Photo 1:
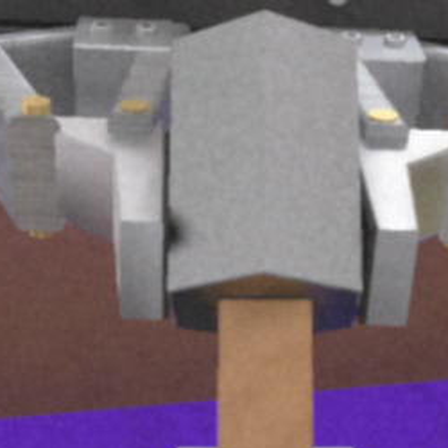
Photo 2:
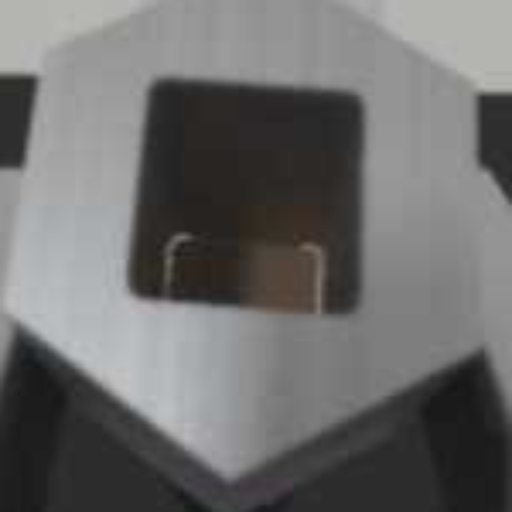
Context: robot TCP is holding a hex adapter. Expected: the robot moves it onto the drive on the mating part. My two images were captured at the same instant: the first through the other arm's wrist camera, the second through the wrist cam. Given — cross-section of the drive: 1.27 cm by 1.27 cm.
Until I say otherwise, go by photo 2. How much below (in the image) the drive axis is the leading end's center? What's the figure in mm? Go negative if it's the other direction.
+0.1
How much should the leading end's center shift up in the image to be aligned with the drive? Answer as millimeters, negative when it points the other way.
+0.1
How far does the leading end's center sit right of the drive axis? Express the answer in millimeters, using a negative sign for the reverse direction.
+0.1
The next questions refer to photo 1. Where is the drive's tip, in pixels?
(265, 315)
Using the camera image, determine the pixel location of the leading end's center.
(264, 311)
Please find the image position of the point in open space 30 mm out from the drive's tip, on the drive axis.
(265, 119)
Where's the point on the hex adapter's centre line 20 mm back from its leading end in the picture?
(264, 179)
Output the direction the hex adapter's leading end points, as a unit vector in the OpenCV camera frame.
[0.00, 0.98, -0.22]
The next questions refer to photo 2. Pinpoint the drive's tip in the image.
(240, 320)
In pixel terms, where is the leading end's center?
(241, 319)
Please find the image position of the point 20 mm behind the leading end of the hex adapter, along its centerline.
(244, 263)
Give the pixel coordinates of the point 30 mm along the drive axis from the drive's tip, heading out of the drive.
(246, 227)
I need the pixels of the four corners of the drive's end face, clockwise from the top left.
(172, 237), (319, 249), (313, 407), (157, 394)
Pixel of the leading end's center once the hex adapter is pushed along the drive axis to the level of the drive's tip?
(241, 320)
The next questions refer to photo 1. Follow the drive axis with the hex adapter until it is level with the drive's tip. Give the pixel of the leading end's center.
(264, 315)
